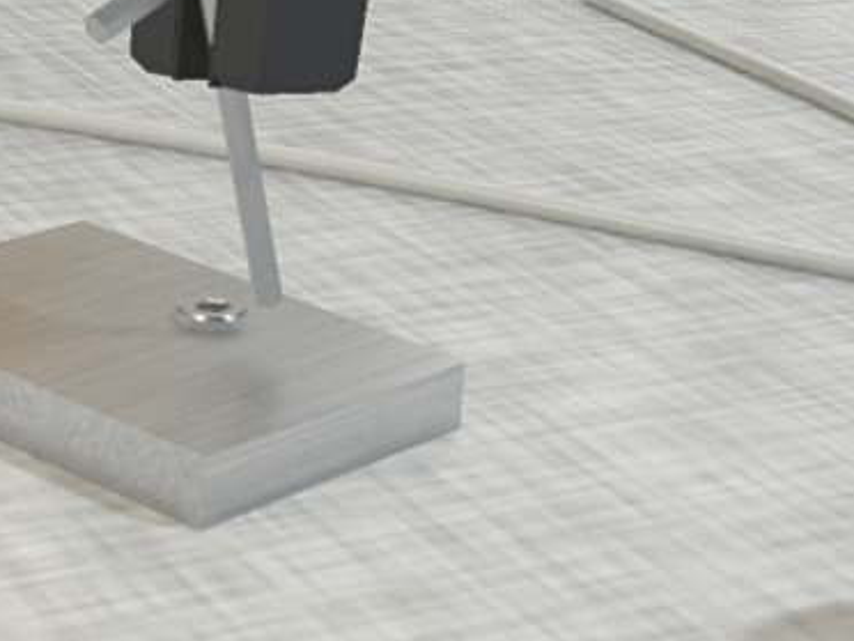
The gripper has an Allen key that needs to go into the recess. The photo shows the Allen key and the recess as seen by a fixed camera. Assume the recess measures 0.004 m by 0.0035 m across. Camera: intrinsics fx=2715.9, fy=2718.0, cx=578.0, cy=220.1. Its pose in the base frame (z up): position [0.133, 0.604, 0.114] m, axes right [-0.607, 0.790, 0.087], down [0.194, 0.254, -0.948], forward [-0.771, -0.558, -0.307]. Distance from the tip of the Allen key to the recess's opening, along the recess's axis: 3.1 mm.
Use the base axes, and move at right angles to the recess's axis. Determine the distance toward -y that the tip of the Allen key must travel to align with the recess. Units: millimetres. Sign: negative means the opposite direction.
8
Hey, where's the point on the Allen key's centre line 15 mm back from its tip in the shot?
(249, 190)
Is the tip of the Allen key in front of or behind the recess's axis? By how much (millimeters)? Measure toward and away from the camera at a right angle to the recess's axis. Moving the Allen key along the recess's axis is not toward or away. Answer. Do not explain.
6 mm in front
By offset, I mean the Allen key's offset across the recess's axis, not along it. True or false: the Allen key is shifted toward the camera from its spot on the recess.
True
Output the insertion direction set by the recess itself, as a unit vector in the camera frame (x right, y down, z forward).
[-0.09, 0.95, 0.31]
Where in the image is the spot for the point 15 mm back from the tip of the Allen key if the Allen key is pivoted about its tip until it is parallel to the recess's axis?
(276, 167)
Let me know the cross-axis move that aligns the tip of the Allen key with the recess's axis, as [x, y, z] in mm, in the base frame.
[-0.1, -8.4, 0.0]
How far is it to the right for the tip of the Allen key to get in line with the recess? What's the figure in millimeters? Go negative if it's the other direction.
-6
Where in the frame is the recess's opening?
(212, 305)
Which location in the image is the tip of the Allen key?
(268, 299)
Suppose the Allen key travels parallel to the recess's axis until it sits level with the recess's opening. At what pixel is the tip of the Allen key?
(267, 326)
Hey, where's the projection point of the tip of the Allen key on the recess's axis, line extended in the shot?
(213, 279)
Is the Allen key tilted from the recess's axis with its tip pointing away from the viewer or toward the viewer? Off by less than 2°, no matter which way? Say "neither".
away
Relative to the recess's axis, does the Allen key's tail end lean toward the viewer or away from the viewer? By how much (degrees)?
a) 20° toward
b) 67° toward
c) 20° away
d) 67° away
a
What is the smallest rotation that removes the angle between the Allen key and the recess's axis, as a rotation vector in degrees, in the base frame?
[5, -21, 0]
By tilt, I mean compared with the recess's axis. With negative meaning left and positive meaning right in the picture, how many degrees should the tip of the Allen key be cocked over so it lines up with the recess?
-10°
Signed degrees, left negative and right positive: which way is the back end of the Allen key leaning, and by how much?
-10°
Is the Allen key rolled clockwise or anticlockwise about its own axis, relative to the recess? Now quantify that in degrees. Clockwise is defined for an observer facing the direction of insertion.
Unclear from this view: probably between 28° clockwise and 8° anticlockwise. A closer look or another angle would help.
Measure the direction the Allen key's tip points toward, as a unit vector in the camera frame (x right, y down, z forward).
[0.07, 0.78, 0.62]
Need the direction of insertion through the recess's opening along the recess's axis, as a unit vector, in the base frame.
[0.00, 0.00, -1.00]
